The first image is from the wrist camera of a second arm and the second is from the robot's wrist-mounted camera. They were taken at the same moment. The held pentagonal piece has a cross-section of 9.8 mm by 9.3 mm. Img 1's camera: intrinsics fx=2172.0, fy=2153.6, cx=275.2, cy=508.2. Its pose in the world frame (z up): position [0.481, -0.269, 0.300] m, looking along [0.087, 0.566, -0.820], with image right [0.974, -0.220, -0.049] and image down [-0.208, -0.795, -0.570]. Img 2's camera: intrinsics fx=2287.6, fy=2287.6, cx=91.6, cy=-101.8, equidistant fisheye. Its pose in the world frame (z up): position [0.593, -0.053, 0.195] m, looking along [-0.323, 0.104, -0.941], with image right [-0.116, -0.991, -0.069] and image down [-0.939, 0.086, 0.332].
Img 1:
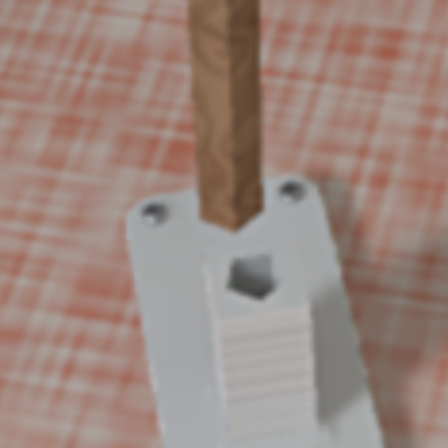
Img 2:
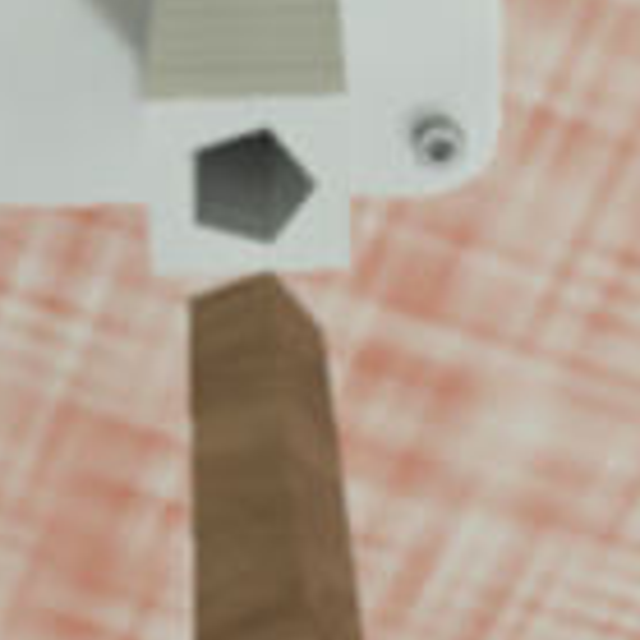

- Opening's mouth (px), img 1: (255, 276)
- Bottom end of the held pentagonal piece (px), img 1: (230, 209)
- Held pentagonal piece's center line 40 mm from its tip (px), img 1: (222, 17)
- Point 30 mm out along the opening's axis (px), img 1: (244, 142)
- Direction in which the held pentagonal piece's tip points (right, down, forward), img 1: [0.01, 0.54, 0.84]
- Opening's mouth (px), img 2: (248, 186)
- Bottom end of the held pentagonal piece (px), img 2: (249, 330)
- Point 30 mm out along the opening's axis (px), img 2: (244, 396)
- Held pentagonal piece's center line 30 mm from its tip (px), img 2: (266, 572)
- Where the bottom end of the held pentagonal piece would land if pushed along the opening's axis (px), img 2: (250, 222)
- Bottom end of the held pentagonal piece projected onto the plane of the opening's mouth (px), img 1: (236, 279)
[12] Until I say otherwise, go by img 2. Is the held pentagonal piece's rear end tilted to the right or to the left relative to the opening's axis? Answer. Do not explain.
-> Right
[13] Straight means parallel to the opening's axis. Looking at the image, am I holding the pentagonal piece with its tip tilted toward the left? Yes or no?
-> Yes
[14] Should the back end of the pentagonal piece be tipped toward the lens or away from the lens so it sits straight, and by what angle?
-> Away from the lens, 2°
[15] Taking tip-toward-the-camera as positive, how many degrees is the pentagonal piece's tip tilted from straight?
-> -2 degrees
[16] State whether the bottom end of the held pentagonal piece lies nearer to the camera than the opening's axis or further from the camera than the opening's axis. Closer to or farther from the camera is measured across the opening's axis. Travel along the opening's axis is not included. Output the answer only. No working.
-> Further
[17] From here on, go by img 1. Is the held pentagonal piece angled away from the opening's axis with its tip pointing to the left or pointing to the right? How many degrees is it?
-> Left, 2°
